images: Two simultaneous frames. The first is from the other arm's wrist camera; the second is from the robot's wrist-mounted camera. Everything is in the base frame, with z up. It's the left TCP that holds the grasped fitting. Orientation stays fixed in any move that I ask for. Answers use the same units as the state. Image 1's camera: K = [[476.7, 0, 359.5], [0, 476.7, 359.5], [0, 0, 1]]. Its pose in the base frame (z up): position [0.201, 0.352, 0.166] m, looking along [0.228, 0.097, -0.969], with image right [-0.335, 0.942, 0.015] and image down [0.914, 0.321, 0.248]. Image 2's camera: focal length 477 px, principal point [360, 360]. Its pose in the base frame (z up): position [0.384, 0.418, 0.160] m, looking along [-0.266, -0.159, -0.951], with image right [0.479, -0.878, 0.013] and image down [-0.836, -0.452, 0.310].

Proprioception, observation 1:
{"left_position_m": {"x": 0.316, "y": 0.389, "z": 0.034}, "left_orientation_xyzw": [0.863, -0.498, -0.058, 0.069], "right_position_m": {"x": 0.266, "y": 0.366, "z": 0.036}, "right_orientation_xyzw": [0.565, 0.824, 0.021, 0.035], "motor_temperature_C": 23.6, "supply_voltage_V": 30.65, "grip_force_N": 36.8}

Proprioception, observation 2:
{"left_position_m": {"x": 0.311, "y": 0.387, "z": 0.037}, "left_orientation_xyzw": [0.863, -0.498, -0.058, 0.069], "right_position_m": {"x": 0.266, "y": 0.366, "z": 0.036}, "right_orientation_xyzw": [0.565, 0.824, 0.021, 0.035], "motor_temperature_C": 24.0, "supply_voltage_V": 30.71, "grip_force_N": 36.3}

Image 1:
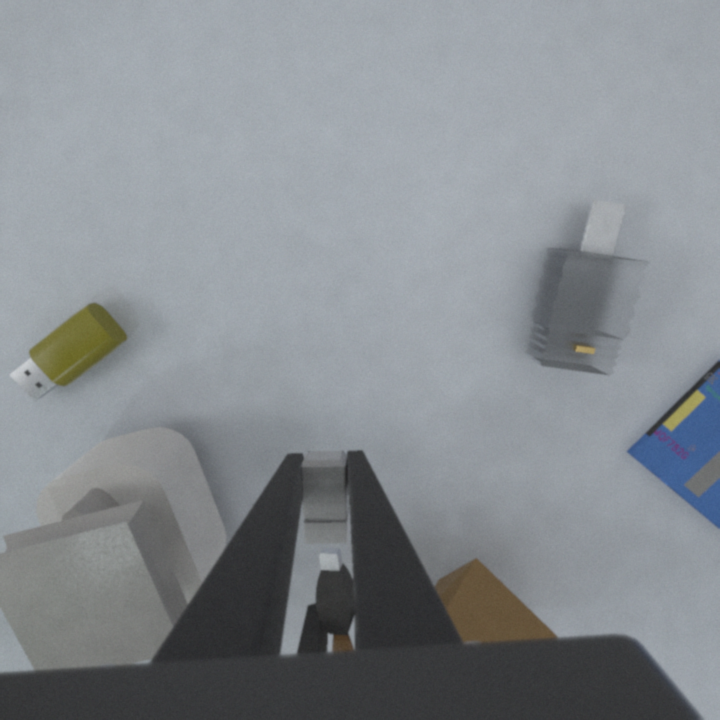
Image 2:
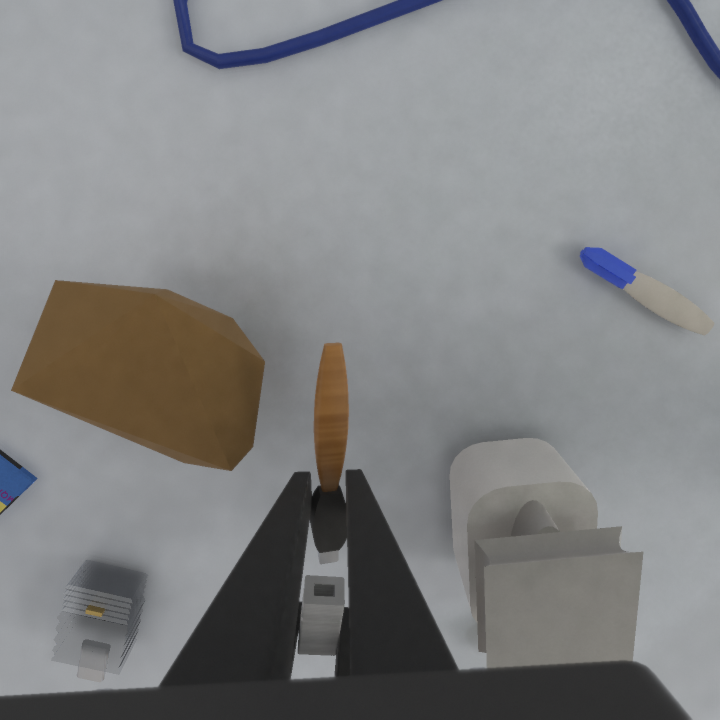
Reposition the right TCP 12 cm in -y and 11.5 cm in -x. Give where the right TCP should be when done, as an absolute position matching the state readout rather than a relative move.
{"x": 0.151, "y": 0.246, "z": 0.036}
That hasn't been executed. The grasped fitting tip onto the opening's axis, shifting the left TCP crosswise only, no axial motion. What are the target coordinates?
{"x": 0.311, "y": 0.387, "z": 0.042}
